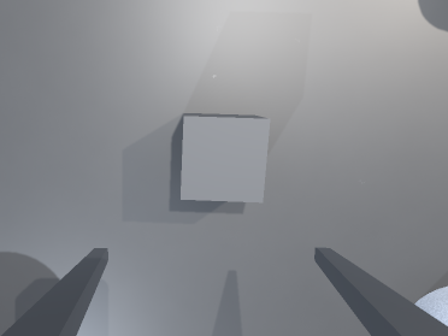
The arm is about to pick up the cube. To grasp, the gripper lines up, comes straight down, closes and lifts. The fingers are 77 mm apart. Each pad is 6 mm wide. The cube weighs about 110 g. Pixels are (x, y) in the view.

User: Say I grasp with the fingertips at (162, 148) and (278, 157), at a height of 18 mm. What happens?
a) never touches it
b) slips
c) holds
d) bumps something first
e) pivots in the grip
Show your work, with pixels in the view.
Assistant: Way in: clear.
The fingers overlap it by 31 mm from their tips.
Width at the pads: 49 mm
Once gripped, the pads press on it head-on.
Weight: about 110 g
Center of mass: (220, 154), 1 mm horizontally from the middle of where it's gripped
The pads can hold that.
Answer: c
